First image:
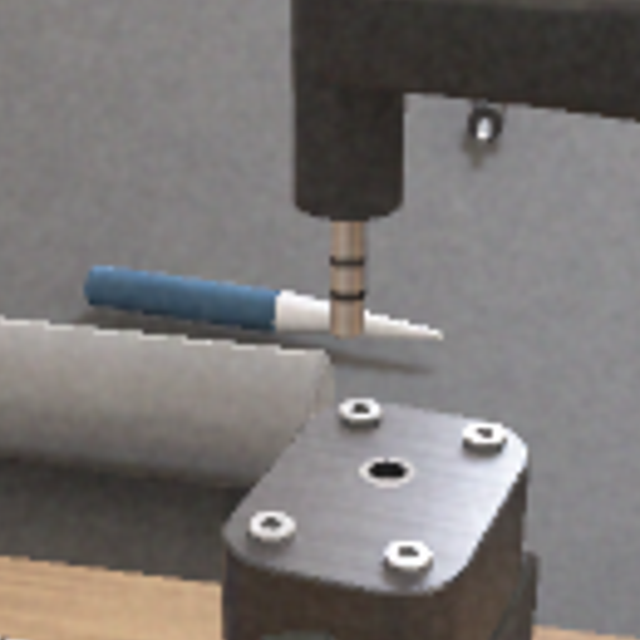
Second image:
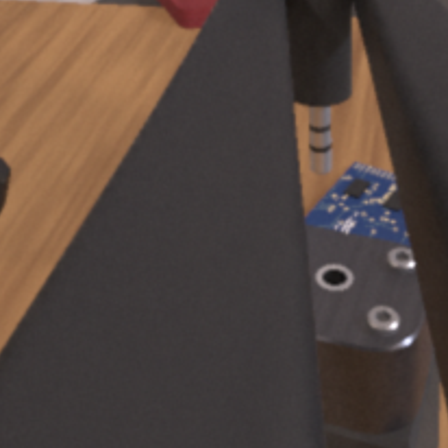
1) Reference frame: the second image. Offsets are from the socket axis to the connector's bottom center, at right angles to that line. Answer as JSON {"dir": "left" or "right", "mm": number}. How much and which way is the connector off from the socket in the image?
{"dir": "left", "mm": 2.0}
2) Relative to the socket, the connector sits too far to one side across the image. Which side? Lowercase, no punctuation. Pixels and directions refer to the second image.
left
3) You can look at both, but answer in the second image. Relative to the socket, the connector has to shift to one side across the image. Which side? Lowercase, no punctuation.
right
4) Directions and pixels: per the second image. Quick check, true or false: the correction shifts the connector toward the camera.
True
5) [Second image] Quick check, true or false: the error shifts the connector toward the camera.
False
